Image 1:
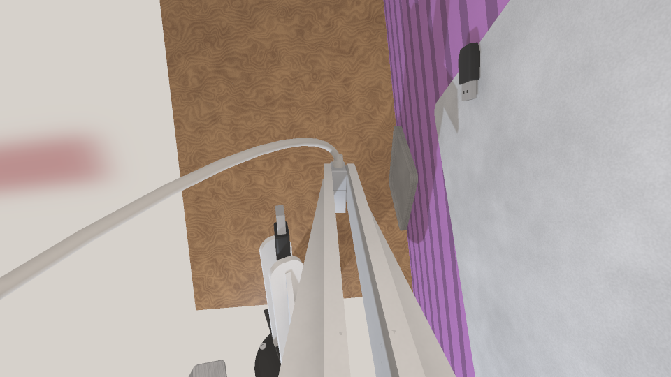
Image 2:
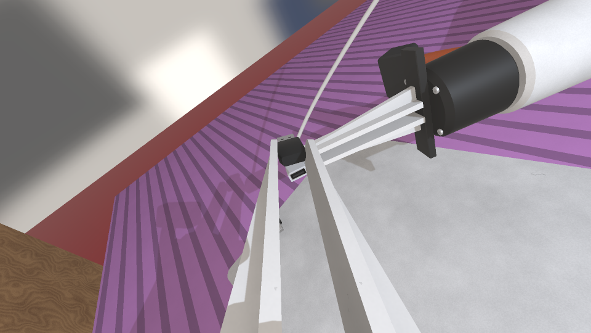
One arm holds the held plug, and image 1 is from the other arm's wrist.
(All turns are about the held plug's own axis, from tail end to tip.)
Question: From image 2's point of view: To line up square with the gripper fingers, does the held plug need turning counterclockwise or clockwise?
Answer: clockwise
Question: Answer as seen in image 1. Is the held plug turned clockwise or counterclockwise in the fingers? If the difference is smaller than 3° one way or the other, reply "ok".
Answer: clockwise
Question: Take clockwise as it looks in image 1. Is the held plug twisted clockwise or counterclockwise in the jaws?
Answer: clockwise
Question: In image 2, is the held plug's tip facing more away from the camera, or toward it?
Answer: away
